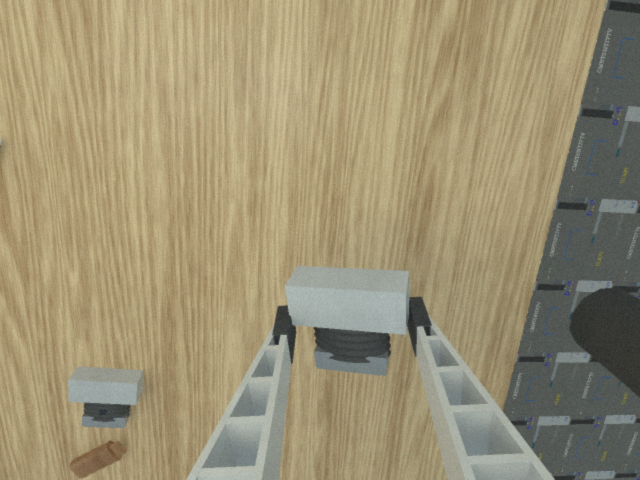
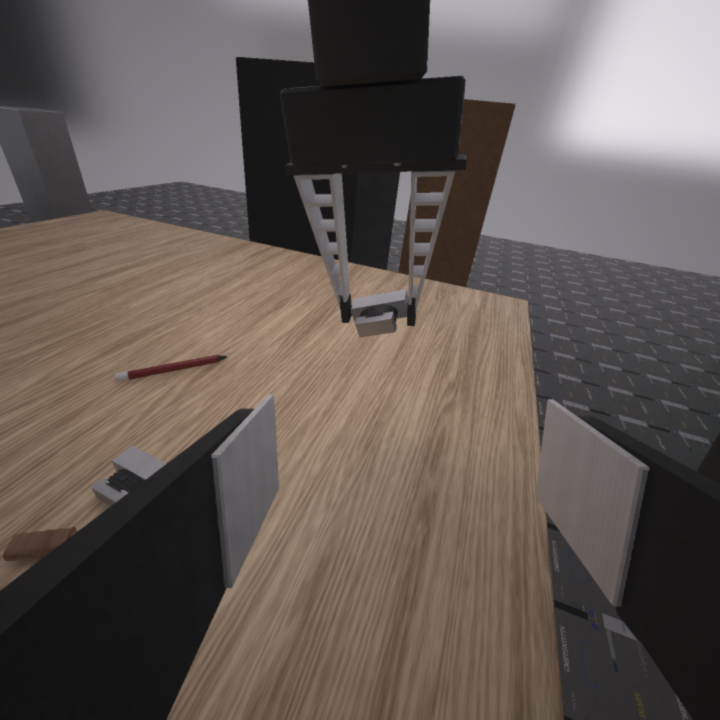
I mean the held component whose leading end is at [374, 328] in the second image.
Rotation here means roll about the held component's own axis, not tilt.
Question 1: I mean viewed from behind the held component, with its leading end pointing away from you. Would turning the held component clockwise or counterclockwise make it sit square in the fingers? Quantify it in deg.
counterclockwise, 13 degrees

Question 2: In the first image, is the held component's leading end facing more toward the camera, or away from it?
away
